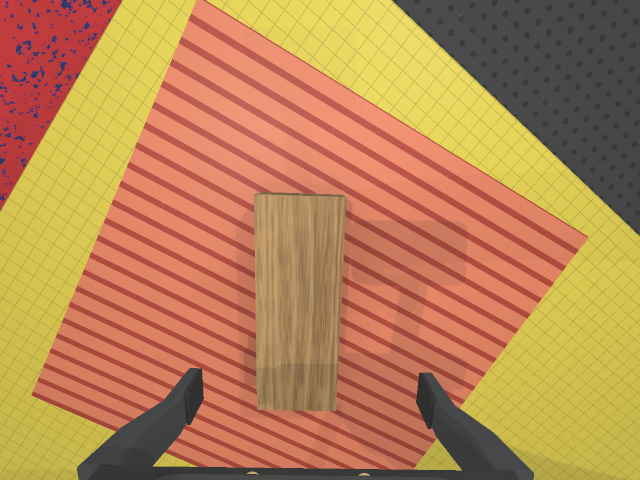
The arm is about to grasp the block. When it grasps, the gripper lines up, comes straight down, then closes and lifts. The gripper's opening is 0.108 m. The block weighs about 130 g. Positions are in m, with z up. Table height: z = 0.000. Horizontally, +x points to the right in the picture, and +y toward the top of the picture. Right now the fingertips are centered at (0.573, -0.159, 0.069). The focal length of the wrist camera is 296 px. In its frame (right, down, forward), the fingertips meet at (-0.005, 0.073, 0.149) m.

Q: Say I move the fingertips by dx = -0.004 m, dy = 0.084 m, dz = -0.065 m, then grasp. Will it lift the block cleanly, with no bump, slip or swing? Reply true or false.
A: true
